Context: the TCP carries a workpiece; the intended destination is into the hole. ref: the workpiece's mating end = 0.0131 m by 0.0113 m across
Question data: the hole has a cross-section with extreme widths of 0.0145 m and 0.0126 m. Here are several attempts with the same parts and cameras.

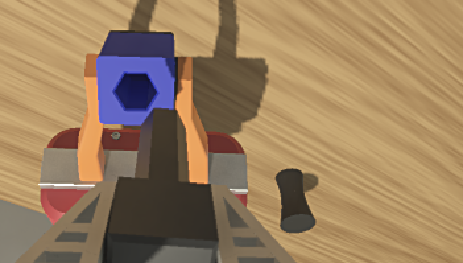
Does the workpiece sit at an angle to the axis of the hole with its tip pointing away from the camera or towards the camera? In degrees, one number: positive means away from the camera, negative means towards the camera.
0
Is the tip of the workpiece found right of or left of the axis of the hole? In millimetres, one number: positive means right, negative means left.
9.8
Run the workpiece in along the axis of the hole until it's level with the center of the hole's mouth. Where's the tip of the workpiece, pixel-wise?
(164,93)

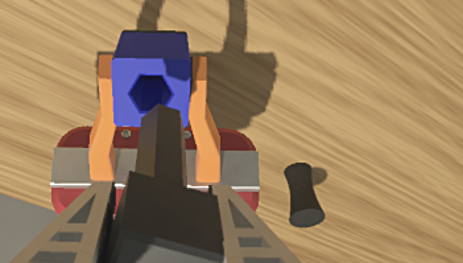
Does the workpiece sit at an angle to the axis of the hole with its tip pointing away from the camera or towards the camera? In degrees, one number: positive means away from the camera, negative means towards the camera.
0
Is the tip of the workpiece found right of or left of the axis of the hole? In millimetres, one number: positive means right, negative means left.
4.3
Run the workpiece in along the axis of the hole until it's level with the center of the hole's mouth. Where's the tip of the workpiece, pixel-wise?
(164,91)

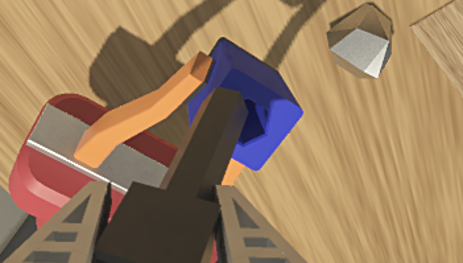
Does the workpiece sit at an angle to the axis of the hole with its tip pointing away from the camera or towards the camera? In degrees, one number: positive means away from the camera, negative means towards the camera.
-4
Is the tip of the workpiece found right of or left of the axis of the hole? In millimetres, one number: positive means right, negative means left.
-4.2
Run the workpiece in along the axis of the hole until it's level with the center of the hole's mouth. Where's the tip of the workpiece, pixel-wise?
(223,98)

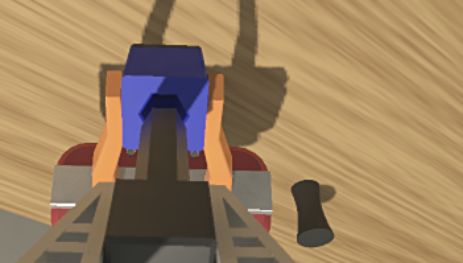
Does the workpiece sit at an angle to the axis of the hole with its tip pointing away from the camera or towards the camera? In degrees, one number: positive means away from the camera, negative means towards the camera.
0
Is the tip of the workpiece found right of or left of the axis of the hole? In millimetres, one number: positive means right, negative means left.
0.0
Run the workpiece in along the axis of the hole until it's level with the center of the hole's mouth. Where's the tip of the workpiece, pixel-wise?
(164,114)

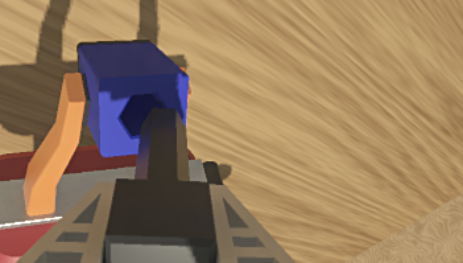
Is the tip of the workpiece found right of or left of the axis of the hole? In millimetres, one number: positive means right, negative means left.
5.1
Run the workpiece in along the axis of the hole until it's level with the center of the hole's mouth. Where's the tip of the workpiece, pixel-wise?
(161,123)

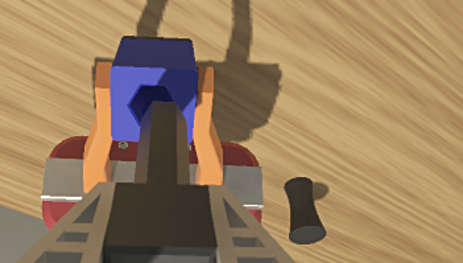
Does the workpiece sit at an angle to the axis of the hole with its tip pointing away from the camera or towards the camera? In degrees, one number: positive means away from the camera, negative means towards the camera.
-3
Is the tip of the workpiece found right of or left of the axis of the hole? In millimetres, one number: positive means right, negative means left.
3.5
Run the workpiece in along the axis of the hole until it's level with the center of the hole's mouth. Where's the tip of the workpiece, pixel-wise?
(164,106)

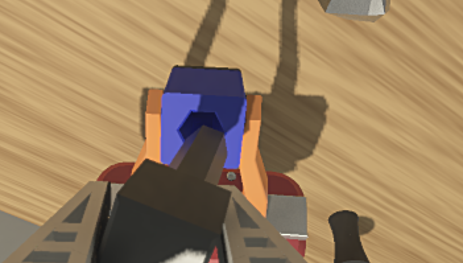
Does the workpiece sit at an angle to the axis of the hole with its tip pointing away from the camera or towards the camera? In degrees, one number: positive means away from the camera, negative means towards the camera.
5
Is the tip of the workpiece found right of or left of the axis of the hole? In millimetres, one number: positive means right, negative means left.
1.9
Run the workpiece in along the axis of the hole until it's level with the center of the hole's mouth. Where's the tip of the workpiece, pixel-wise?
(207,132)

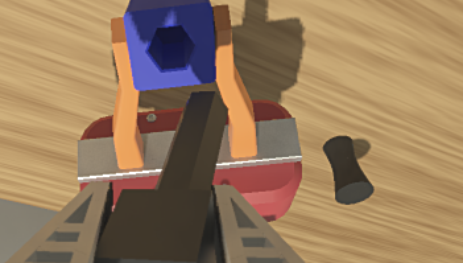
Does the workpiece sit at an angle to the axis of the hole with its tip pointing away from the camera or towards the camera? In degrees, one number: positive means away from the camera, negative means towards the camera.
-7
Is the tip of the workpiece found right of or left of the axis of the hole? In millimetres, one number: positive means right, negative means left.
8.1
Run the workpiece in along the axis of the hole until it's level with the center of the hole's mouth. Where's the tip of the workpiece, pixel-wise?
(202,88)
